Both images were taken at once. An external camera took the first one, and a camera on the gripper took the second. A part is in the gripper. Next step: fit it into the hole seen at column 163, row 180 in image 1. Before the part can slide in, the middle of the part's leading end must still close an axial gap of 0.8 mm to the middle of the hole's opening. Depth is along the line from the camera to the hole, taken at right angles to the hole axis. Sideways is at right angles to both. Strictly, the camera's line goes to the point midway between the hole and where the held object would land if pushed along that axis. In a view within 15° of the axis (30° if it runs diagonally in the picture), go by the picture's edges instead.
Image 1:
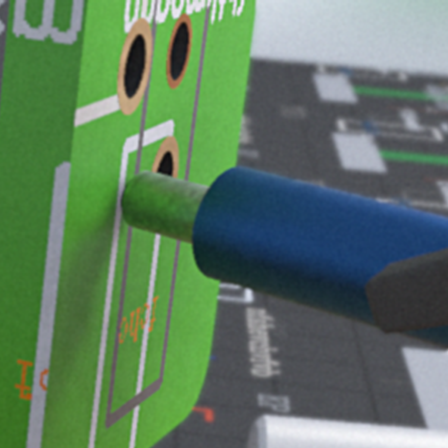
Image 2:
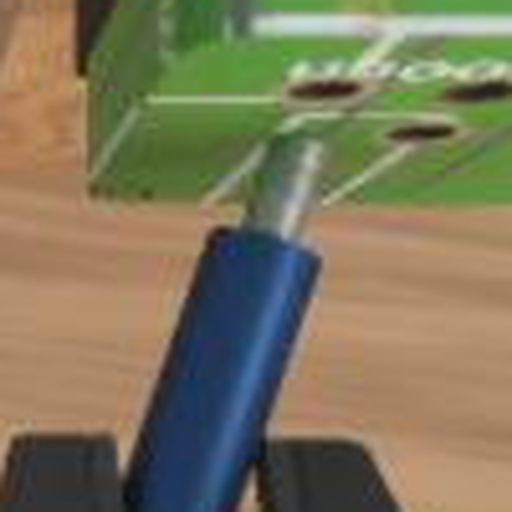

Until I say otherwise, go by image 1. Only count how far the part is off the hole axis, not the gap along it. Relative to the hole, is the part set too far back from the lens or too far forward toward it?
Too far forward toward the lens, 10.8 mm.
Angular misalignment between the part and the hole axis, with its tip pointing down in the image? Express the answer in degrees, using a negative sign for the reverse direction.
-4
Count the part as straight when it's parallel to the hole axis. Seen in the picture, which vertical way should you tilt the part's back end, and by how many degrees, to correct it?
Up, 4°
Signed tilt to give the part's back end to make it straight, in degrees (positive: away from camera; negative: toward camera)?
+19°
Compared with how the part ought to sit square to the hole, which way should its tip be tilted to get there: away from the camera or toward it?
Toward it
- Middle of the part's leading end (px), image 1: (133, 197)
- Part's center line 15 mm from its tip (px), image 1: (264, 233)
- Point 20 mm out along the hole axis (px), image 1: (362, 213)
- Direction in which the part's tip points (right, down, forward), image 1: [-0.67, -0.30, 0.68]
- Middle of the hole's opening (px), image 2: (421, 132)
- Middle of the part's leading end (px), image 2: (302, 139)
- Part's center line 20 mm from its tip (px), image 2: (233, 339)
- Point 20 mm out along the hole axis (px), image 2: (428, 346)
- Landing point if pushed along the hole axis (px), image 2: (302, 130)
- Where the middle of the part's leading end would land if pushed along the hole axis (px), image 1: (125, 196)
